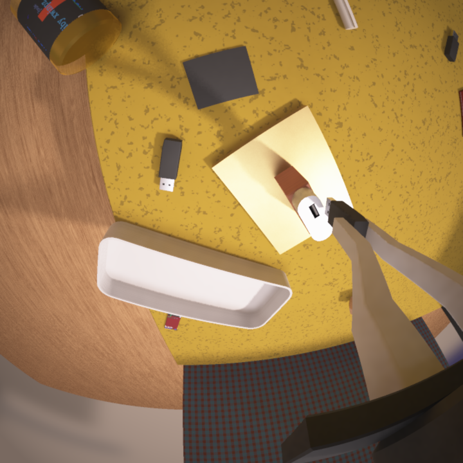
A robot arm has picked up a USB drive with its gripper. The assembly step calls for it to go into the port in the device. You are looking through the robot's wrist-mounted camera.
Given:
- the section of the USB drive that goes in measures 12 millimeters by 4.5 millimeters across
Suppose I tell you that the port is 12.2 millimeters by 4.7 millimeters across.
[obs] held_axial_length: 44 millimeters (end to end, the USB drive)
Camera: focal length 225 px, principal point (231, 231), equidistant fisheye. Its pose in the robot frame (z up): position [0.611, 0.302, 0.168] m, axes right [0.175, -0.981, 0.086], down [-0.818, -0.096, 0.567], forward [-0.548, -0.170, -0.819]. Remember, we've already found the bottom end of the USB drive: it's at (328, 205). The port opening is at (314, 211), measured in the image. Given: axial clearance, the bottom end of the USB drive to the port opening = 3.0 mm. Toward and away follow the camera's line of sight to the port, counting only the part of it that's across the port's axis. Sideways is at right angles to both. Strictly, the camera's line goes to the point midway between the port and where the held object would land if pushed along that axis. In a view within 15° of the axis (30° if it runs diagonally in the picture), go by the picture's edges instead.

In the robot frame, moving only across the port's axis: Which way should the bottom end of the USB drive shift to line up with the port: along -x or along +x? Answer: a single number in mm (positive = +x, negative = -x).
-7.3

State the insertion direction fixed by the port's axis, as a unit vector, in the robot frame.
[0.00, 0.00, -1.00]

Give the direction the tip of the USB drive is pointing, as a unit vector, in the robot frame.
[-0.15, -0.12, -0.98]

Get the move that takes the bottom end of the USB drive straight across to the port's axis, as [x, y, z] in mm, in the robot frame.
[-7.3, 7.1, 0.0]

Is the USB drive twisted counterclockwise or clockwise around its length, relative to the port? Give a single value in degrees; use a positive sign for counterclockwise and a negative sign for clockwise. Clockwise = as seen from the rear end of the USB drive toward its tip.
-35

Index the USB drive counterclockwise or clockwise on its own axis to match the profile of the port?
Counterclockwise

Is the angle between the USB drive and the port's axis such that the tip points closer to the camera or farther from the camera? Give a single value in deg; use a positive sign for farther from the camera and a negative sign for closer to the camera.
11

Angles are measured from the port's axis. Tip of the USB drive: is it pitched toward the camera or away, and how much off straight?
Away, 11°

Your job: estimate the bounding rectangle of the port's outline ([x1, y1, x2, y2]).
[308, 203, 320, 219]

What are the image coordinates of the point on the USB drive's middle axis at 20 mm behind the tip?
(340, 216)

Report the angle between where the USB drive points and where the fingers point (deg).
0 degrees

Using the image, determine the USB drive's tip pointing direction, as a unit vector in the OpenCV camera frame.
[0.01, -0.42, 0.91]

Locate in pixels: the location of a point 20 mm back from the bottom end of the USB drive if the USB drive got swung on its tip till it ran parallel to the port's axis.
(342, 221)
